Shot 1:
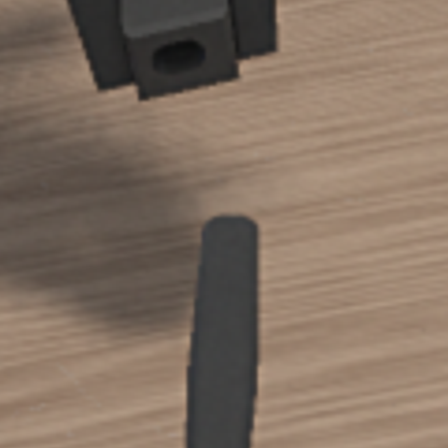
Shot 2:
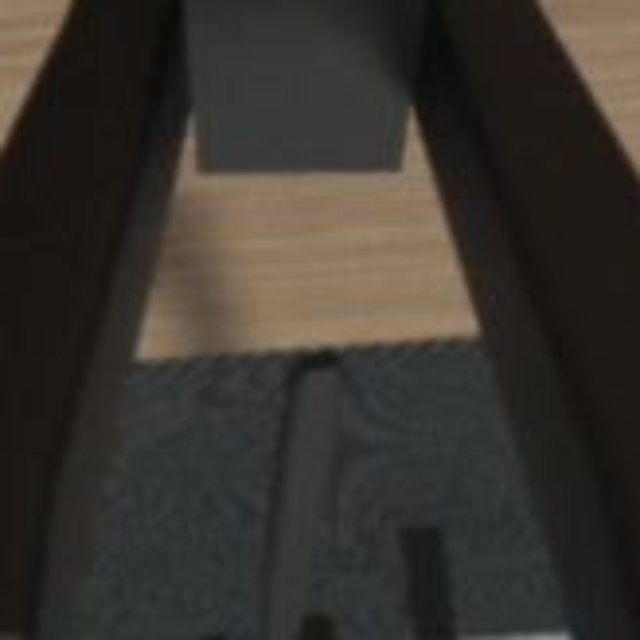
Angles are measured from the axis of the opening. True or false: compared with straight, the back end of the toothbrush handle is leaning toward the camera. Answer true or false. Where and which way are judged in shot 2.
true

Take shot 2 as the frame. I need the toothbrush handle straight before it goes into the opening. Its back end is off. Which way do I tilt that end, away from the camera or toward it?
Away from the camera.

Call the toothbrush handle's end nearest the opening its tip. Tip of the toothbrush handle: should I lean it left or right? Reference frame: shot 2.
Left.

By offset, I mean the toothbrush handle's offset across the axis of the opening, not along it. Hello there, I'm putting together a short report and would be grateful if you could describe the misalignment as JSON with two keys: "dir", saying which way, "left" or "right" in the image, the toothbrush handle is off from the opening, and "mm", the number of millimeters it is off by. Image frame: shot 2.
{"dir": "right", "mm": 5}
